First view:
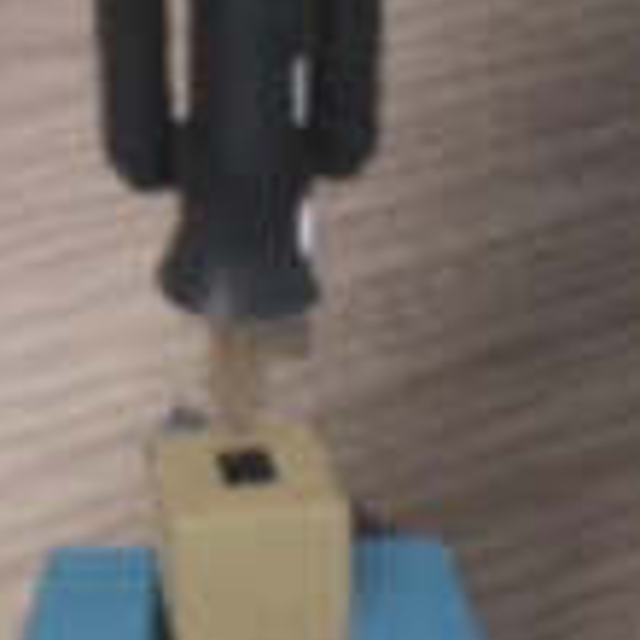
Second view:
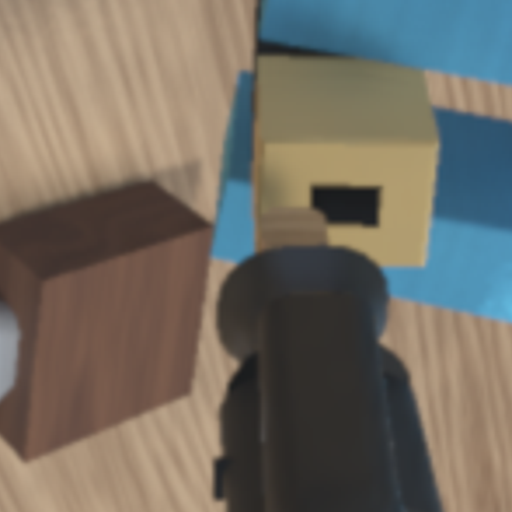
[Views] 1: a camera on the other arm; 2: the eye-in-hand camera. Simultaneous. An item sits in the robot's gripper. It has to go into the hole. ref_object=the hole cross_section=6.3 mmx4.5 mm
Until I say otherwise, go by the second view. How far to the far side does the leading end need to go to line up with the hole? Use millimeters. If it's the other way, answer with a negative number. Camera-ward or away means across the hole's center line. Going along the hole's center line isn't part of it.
+0.5

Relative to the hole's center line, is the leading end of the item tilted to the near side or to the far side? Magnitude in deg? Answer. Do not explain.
far side, 1°

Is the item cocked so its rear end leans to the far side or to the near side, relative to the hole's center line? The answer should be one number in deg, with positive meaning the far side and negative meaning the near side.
-1

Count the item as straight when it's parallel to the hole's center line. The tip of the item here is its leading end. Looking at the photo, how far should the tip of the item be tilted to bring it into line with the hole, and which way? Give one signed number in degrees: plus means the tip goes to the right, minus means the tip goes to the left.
4°

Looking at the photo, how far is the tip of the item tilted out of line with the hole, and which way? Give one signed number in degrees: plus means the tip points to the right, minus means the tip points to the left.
-4°

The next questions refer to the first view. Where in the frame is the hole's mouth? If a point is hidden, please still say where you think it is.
[246, 467]

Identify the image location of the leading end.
[234, 423]

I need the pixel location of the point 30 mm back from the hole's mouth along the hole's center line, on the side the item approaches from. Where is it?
[239, 88]

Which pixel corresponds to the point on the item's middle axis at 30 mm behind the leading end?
[243, 55]

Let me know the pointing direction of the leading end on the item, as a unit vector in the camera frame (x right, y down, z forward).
[-0.06, 0.82, 0.57]

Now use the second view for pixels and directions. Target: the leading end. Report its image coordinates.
[288, 216]

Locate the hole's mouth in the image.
[345, 206]

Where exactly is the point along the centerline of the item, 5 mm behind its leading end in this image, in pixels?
[293, 251]

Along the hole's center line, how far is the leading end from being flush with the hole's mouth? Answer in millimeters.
1.5 mm

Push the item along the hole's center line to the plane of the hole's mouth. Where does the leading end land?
[287, 206]

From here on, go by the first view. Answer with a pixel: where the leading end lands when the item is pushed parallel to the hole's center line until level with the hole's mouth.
[234, 439]
